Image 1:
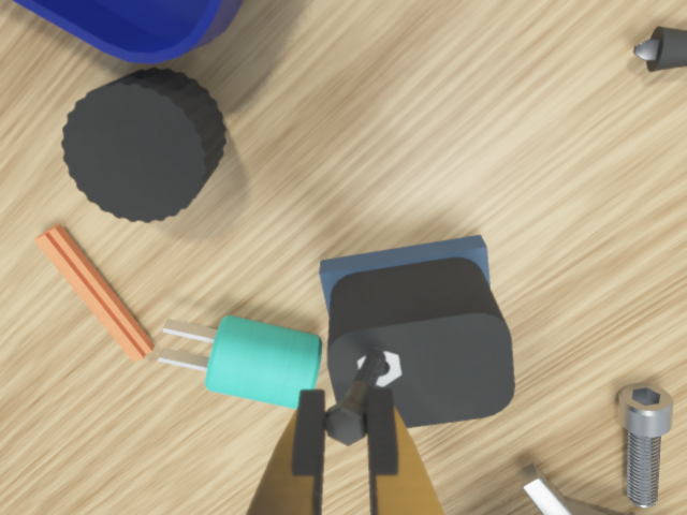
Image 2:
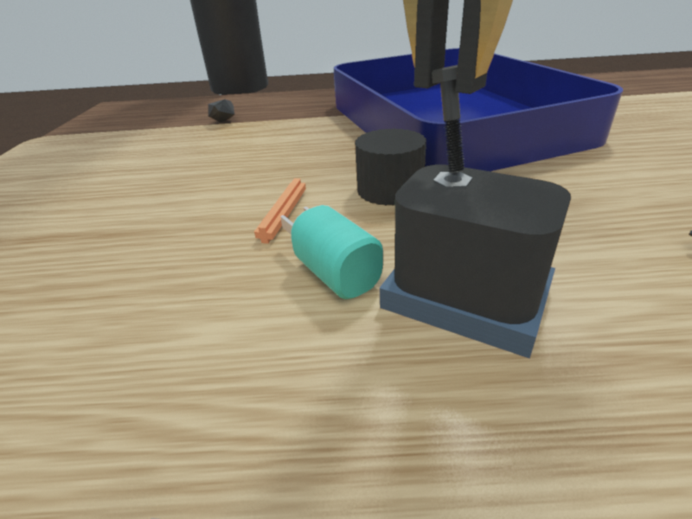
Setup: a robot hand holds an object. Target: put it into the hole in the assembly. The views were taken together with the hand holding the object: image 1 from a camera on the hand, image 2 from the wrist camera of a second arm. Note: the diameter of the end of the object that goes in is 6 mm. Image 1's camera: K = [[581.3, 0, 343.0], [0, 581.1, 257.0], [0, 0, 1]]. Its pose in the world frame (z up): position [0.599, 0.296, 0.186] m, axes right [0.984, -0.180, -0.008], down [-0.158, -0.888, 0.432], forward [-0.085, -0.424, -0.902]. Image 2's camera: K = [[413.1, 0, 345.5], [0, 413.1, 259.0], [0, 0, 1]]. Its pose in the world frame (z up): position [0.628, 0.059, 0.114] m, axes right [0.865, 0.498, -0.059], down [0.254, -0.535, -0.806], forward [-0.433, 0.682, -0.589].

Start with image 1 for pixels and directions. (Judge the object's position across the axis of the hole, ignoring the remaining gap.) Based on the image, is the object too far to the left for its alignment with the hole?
Yes
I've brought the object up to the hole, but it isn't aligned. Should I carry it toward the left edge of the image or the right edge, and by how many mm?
The right edge, 1 mm
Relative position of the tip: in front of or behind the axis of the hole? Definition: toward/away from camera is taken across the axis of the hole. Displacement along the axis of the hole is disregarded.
in front
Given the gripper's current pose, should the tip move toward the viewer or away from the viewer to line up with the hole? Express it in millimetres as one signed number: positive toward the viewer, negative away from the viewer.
-4
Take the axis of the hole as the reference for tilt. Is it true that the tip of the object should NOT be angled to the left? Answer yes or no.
no
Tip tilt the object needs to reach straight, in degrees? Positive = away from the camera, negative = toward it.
-8°
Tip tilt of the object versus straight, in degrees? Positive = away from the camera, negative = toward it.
+8°
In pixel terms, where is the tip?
[376, 357]
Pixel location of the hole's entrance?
[379, 368]
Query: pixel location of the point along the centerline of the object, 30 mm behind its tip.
[349, 415]
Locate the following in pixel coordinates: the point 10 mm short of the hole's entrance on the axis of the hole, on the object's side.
[381, 389]
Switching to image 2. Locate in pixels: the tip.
[456, 171]
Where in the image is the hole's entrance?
[452, 178]
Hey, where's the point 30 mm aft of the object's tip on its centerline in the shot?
[449, 83]
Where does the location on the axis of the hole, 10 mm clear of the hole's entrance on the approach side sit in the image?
[455, 151]
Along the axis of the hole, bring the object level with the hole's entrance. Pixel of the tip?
[456, 173]
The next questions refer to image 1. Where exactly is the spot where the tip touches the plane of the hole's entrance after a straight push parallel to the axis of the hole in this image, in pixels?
[376, 355]
